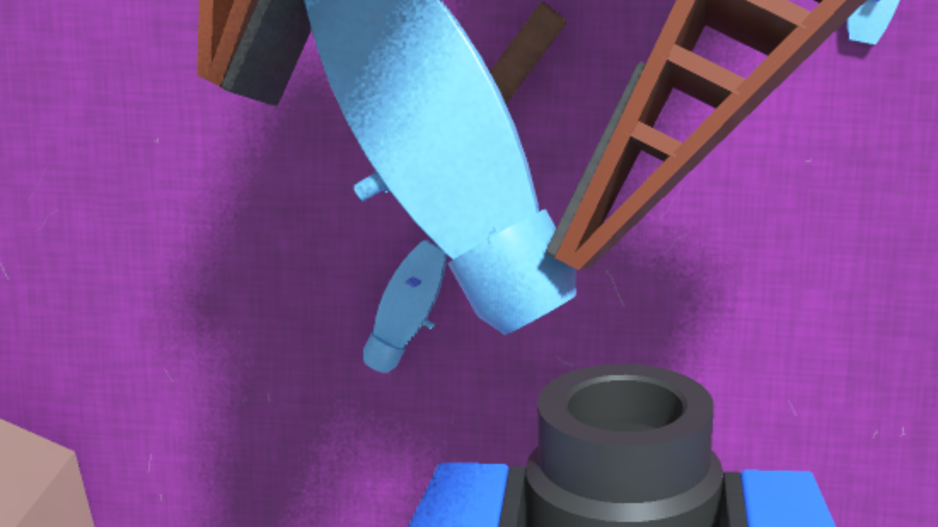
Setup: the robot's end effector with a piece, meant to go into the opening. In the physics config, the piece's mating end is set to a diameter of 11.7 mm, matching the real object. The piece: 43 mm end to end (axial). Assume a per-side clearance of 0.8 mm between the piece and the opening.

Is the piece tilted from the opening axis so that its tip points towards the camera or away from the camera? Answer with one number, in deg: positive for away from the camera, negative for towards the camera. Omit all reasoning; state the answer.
-20

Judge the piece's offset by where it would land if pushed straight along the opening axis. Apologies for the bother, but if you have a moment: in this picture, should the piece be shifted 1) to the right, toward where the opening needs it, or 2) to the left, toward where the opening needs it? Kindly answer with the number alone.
1

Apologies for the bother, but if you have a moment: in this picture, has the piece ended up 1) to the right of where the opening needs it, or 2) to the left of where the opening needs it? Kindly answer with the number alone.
2

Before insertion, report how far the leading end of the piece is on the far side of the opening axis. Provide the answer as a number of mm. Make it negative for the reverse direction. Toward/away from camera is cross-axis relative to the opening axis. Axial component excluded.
-7

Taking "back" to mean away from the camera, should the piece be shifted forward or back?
back

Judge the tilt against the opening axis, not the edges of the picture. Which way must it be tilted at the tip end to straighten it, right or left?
left

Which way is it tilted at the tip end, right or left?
right

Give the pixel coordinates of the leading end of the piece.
[540, 314]

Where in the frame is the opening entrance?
[625, 402]

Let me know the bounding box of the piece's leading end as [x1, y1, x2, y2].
[504, 294, 576, 334]

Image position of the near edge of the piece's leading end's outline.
[532, 321]

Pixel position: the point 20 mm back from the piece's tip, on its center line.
[446, 145]

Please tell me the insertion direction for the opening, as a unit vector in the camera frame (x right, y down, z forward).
[0.00, 0.89, 0.45]

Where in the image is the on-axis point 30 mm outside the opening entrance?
[631, 147]

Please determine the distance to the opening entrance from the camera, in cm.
14.0 cm

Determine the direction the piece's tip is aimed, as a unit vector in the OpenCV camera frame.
[0.48, 0.87, 0.10]

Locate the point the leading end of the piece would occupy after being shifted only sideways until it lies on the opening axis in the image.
[627, 289]

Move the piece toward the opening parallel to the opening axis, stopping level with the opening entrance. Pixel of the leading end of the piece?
[541, 432]
